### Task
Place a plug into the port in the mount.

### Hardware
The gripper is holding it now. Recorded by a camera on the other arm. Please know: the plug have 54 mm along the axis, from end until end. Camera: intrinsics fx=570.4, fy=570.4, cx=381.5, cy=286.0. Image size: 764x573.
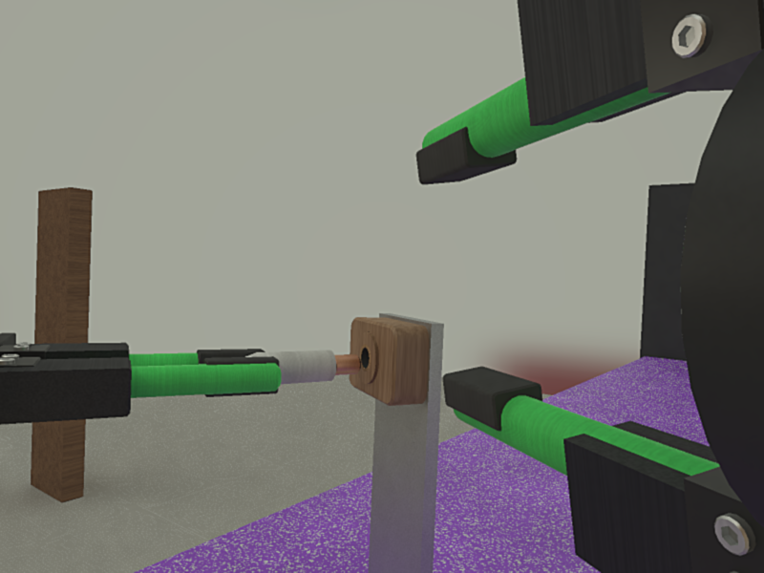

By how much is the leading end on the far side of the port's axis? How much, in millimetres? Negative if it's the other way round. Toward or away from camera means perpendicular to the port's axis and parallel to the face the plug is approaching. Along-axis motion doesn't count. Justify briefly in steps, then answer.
Leading end at (358, 363), port at (365, 357)
Gap along the axis ≈ 2.4 mm
Pushed straight in, it lands at (362, 363)
Its miss has a component of 2.4 px away from the camera
Scale that way ≈ 0.86 px/mm
Offset = 2.4 / 0.86 = 2.8 mm
Final answer: 2.8
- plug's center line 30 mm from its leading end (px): (295, 367)
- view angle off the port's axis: 67°
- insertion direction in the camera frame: [0.91, 0.03, 0.42]
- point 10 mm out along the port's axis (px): (344, 358)
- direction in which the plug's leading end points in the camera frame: [0.87, 0.02, 0.48]
